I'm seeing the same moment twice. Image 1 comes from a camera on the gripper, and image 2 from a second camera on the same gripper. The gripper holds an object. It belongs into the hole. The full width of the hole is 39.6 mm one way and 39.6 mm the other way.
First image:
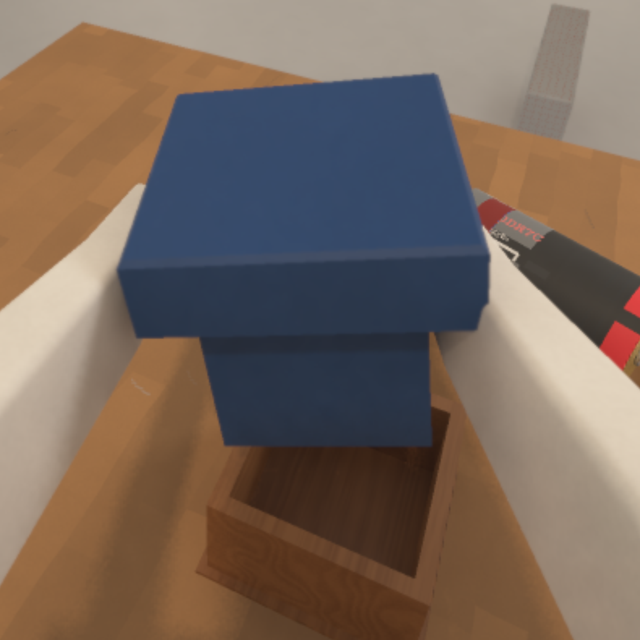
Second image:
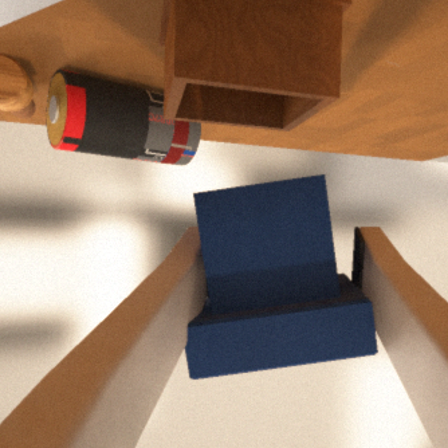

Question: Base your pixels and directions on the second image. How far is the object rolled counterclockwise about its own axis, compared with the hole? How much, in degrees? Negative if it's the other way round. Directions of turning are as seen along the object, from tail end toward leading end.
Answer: 17.8

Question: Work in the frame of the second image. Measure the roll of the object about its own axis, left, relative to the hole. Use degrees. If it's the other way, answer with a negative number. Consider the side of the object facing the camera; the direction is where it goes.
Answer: 17.8

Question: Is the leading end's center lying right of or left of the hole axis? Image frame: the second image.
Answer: Right

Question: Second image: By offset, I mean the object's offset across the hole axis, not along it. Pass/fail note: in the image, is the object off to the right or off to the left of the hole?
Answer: Off to the right

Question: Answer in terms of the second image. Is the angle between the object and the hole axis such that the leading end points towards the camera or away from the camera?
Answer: Towards

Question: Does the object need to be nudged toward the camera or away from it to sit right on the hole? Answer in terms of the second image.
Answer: Toward it

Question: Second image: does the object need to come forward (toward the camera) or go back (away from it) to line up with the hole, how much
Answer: forward, 4.0 mm

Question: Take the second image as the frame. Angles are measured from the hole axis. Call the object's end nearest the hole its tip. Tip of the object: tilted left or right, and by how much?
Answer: Left by 9.7°

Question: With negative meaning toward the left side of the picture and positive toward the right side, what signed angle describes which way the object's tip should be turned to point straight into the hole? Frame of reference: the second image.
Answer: +9.7°
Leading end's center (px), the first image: x=325, y=364
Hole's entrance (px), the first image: x=345, y=452
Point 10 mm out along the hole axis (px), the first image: x=349, y=426
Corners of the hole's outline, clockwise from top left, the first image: x=291, y=355, x=450, y=413, x=415, y=579, x=228, y=496
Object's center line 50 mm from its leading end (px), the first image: x=301, y=169
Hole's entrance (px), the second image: x=242, y=109
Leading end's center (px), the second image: x=261, y=186
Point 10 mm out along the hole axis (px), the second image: x=242, y=140
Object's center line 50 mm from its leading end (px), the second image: x=282, y=331
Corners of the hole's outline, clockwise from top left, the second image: x=186, y=82, x=323, y=99, x=282, y=128, x=174, y=117
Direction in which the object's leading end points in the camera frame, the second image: [-0.14, -0.99, -0.10]
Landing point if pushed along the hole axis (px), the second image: x=263, y=113
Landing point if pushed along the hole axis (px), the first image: x=316, y=431

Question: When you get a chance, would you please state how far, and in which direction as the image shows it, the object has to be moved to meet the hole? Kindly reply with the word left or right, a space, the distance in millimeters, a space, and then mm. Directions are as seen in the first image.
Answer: right 7.0 mm

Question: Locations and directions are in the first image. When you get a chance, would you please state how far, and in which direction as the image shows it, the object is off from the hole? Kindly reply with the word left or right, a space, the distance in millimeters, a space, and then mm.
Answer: left 7.0 mm
